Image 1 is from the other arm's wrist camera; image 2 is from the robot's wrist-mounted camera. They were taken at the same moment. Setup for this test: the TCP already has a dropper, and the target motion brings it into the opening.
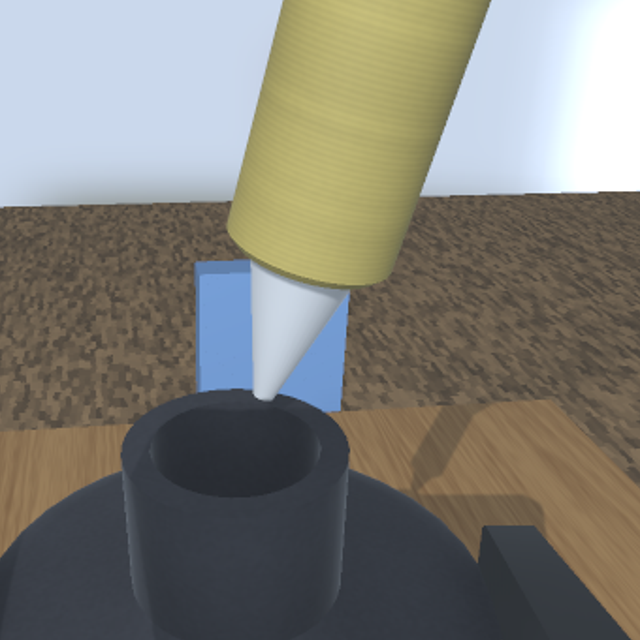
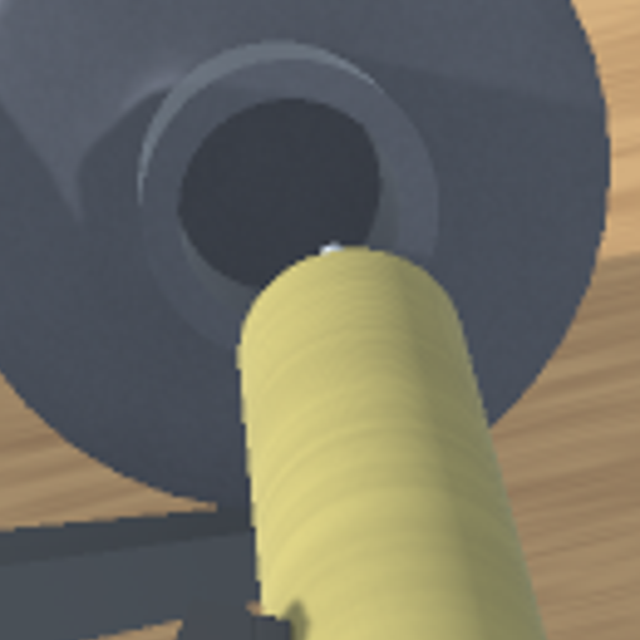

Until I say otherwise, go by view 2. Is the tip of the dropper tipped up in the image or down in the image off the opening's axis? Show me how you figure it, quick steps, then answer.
Tip at x=334, y=258
50 mm back along its center line: x=392, y=575
If it were straight, that would be at x=402, y=390
The difference has a component of 191.0 px down in the image
At about 15.67 px/mm, that's 191.0 / 15.67 = 12.2 mm
Its rear end leans asin(12.2 / 50) = 14° that way, so its tip points up in the image
So: Up

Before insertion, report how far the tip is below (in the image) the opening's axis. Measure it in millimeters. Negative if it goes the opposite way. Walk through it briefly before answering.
Tip at x=334, y=258, opening at x=290, y=214
Gap along the axis ≈ 4.6 mm
Pushed straight in, it lands at x=329, y=249
Its miss has a component of 35.6 px down in the image
Scale that way ≈ 12.32 px/mm
Offset = 35.6 / 12.32 = 2.9 mm
So: 2.9
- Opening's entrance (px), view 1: x=235, y=445
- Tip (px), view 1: x=263, y=395
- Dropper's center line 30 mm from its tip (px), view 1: x=347, y=122
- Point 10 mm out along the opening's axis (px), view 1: x=234, y=364
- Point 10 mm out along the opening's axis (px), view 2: x=298, y=232
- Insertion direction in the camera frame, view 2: [-0.09, -0.35, 0.93]
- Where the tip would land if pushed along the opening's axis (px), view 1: x=263, y=430
